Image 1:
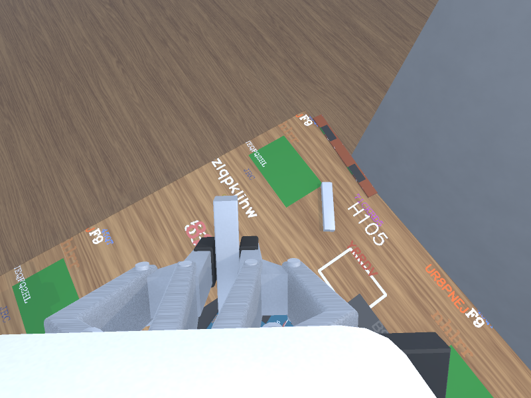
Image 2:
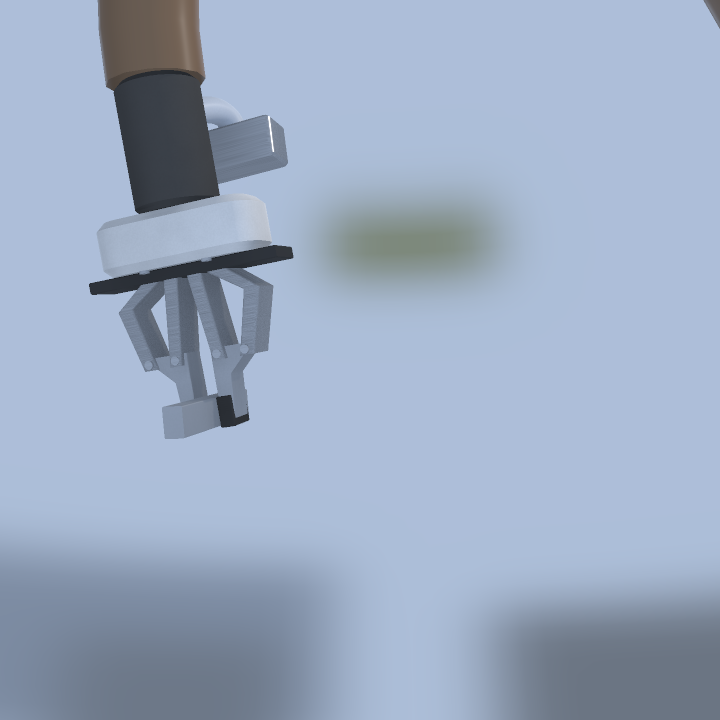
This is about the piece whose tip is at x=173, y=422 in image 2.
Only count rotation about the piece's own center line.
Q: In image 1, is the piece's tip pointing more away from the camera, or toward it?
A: away

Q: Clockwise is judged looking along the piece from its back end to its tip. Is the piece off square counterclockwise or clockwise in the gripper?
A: counterclockwise
